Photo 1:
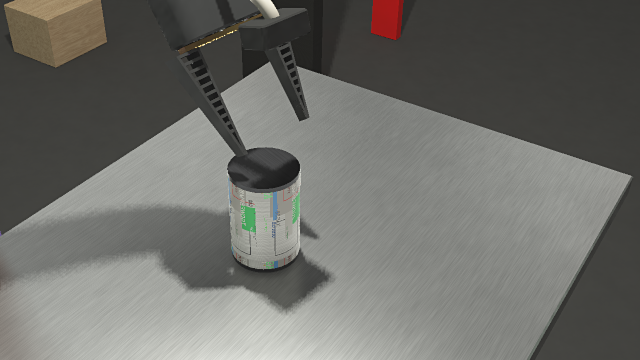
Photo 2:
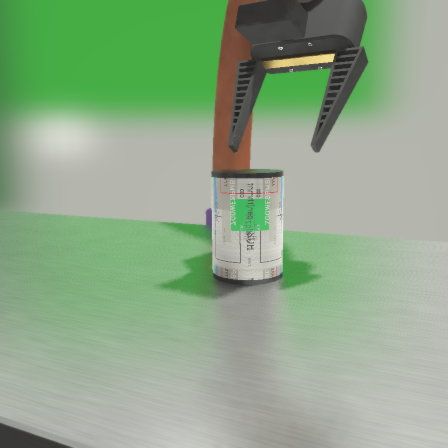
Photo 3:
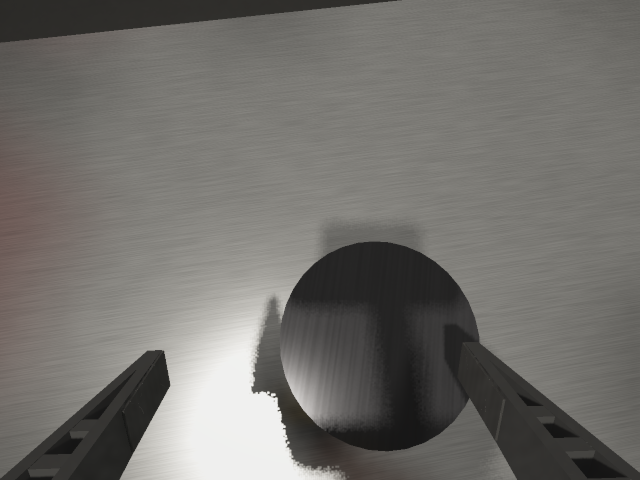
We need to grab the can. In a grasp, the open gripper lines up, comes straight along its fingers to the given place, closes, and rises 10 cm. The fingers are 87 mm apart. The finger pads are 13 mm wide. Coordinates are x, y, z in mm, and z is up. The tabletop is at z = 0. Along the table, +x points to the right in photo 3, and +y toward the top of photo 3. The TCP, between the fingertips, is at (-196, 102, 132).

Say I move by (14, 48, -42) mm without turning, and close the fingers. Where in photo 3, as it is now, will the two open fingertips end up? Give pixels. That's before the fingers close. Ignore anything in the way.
(250, 248) and (440, 244)

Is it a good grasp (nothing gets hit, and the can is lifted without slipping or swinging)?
No.

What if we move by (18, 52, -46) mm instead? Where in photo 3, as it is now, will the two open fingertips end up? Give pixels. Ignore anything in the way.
(261, 242) and (444, 239)
